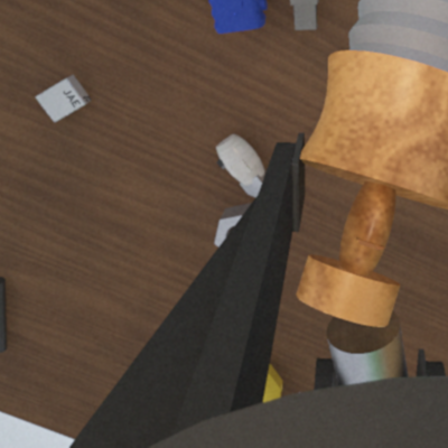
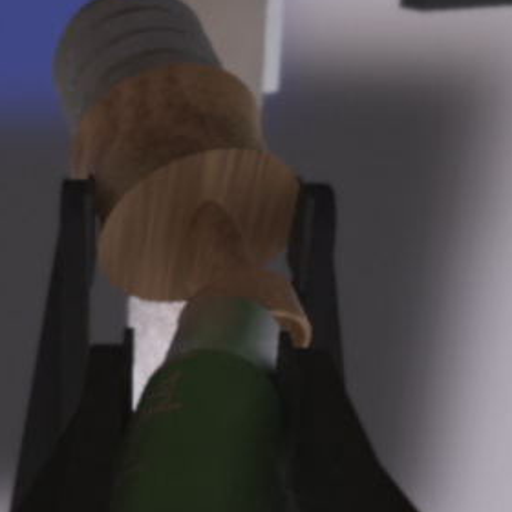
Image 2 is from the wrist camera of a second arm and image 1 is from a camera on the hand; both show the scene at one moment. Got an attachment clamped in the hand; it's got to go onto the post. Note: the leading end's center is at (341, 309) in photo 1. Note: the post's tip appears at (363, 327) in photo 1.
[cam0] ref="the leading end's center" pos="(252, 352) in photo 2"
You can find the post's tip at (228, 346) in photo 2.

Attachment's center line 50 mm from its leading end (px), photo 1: (402, 114)
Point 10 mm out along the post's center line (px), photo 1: (357, 296)
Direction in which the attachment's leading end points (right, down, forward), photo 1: [-0.30, 0.95, -0.05]
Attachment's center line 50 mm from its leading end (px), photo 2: (176, 171)
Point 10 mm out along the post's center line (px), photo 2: (234, 325)
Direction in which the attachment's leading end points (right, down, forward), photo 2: [0.27, 0.79, -0.54]
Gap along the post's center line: 10.8 mm
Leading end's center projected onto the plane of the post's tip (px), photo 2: (247, 376)
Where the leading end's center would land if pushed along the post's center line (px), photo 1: (348, 343)
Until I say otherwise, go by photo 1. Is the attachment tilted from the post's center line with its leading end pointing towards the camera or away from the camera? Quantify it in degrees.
Towards, 28°
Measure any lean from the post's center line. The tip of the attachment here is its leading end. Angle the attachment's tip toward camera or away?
away
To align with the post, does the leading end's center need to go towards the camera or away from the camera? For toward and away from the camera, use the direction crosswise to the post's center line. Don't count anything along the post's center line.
Away
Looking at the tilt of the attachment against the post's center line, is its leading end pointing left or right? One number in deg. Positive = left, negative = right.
29
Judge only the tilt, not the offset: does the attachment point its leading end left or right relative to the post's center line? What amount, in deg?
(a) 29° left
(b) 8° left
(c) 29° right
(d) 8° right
a
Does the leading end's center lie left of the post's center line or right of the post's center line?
Left
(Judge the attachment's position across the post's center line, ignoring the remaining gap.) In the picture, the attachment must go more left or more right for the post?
More right
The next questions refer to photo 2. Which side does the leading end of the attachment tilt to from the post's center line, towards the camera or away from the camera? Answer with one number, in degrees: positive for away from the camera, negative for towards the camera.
28
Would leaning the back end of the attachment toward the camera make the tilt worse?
Yes
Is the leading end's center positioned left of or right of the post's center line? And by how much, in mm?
Right, 4.4 mm
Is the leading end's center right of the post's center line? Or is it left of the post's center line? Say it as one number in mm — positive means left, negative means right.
-4.4
